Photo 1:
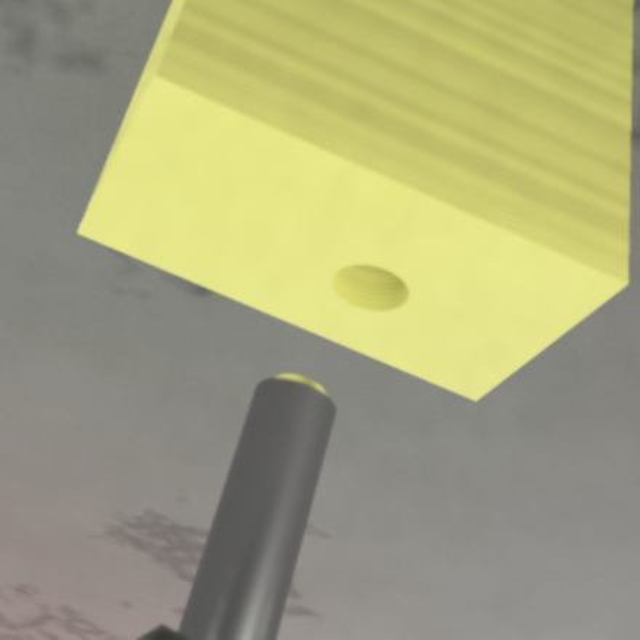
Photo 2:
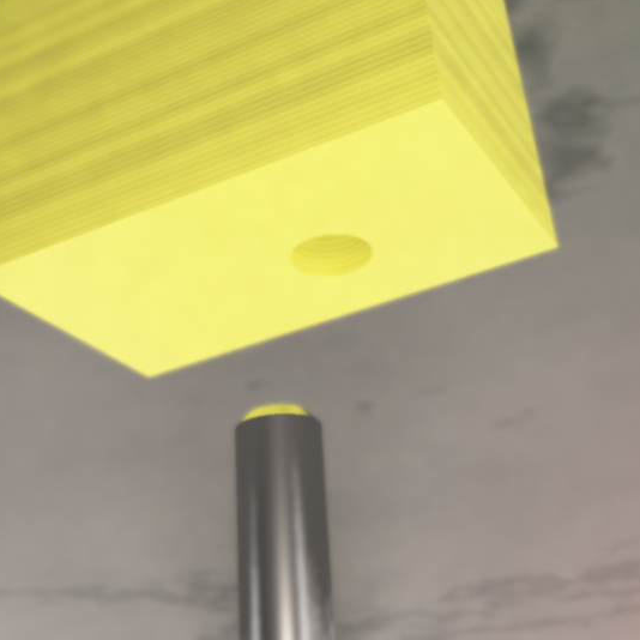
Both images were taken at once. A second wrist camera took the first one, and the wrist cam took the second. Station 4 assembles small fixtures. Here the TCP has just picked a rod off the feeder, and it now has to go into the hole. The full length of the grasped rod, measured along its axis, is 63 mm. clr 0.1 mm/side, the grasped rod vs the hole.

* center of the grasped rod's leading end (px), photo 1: (298, 389)
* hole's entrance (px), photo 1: (370, 288)
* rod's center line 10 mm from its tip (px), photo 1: (264, 508)
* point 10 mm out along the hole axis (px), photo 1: (350, 387)
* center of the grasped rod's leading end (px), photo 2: (277, 414)
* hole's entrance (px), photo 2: (331, 255)
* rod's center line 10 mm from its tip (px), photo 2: (283, 550)
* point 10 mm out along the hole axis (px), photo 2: (342, 368)
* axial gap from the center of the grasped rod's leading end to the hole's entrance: 13 mm
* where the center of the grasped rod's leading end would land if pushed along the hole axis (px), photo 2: (268, 264)
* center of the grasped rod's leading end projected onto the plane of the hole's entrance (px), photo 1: (328, 256)

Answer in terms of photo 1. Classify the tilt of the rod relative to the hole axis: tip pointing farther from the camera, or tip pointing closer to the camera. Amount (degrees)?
1° closer

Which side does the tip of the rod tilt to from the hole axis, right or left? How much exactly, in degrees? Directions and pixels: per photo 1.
3° right

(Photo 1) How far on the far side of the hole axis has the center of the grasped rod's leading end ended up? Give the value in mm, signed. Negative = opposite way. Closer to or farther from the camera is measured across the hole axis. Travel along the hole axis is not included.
-3

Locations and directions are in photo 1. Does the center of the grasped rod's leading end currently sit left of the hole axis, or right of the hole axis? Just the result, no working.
left

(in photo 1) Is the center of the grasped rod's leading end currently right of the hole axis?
no

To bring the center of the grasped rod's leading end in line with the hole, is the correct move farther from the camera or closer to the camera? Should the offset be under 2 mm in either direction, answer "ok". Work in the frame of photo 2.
ok
